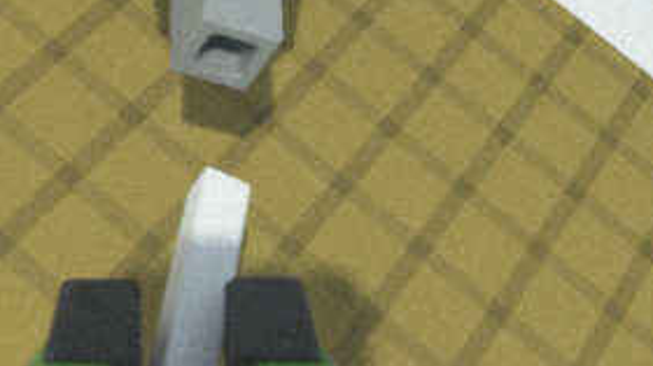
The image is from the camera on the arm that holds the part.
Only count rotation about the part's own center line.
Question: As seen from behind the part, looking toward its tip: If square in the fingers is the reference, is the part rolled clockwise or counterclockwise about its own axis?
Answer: Clockwise
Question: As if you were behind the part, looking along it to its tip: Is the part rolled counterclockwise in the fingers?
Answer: No
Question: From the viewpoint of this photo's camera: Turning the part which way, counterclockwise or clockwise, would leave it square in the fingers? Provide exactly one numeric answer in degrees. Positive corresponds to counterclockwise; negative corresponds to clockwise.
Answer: 25
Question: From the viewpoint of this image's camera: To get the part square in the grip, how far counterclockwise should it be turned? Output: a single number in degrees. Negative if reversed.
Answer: 25
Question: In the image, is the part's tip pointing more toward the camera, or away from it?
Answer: Away
